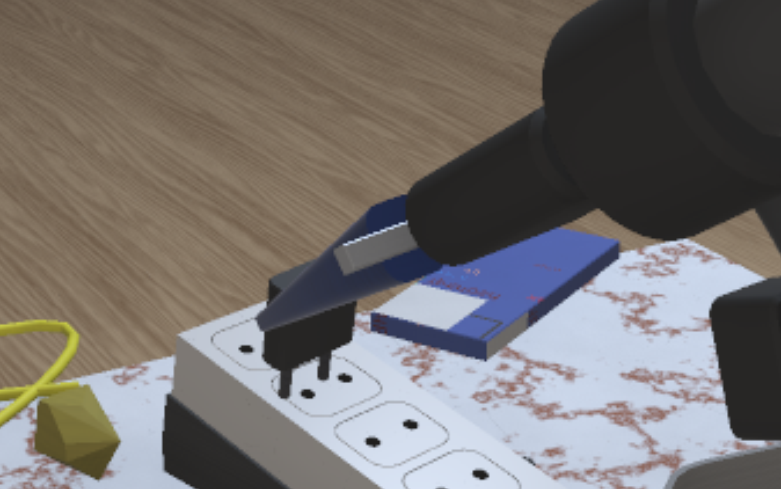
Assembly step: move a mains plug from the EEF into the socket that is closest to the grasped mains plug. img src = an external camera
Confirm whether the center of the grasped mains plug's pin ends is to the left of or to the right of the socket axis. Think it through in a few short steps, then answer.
Leading end at (303, 387), socket at (326, 385)
Gap along the axis ≈ 3.9 mm
Pushed straight in, it lands at (302, 396)
Its miss has a component of 22.4 px left
Scale that way ≈ 2.72 px/mm
Offset = 22.4 / 2.72 = 8.2 mm
Answer: Left

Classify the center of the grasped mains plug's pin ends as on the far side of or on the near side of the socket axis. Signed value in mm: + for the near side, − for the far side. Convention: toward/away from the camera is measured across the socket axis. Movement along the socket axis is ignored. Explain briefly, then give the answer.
Leading end at (303, 387), socket at (326, 385)
Gap along the axis ≈ 3.9 mm
Pushed straight in, it lands at (302, 396)
Its miss has a component of 13.6 px to the near side
Scale that way ≈ 1.54 px/mm
Offset = 13.6 / 1.54 = 8.8 mm
Answer: 8.8

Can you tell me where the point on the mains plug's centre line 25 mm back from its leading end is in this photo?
(309, 331)

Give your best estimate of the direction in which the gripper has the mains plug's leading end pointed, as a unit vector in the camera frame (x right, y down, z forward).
[-0.06, 0.83, 0.55]

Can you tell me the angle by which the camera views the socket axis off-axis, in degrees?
56 degrees
